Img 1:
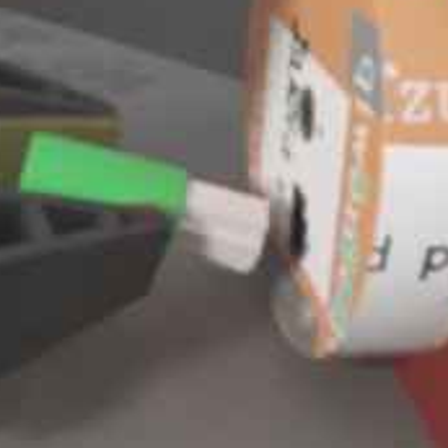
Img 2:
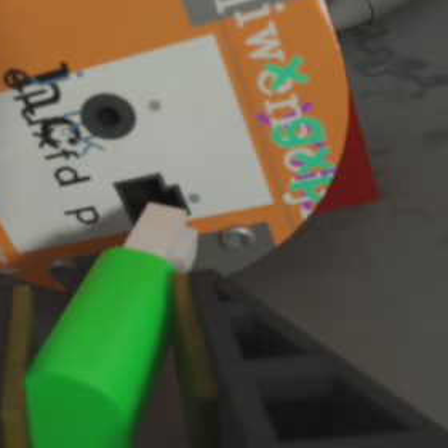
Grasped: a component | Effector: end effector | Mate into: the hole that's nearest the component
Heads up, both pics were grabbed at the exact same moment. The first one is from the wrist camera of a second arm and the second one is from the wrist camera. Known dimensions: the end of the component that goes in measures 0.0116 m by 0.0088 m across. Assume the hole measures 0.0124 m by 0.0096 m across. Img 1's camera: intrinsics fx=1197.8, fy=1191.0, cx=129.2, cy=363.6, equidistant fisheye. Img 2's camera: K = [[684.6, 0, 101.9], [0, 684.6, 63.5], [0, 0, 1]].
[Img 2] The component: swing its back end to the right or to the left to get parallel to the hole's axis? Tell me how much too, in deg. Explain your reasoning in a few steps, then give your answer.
Tip at (166, 234)
30 mm back along its center line: (105, 354)
If it were straight, that would be at (153, 390)
The difference has a component of 51.3 px to the left
At about 7.31 px/mm, that's 51.3 / 7.31 = 7.0 mm
Its back end leans asin(7.0 / 30) = 13° that way, so its tip points to the right
Answer: 13° right
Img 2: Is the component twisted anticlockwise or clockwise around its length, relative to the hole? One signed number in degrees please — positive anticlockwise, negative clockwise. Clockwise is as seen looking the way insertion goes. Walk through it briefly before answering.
Across its tip, its midline runs from (142, 228) to (191, 239)
Matched to the hole, that would run from (143, 236) to (190, 232)
So it's rolled about 20° clockwise
Answer: -20
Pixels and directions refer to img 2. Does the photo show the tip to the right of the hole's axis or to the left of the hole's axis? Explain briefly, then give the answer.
Tip at (166, 234), hole at (149, 206)
Gap along the axis ≈ 7.7 mm
Pushed straight in, it lands at (168, 204)
Its miss has a component of 19.1 px to the right
Scale that way ≈ 5.42 px/mm
Offset = 19.1 / 5.42 = 3.5 mm
Answer: right
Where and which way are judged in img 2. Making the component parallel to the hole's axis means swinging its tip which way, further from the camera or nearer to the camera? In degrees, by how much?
9° nearer
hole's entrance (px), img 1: (296, 225)
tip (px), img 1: (259, 237)
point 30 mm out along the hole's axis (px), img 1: (128, 229)
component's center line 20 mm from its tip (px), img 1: (147, 207)
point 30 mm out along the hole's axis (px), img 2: (133, 344)
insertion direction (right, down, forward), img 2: [0.14, -0.51, 0.85]
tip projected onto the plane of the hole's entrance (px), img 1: (301, 236)
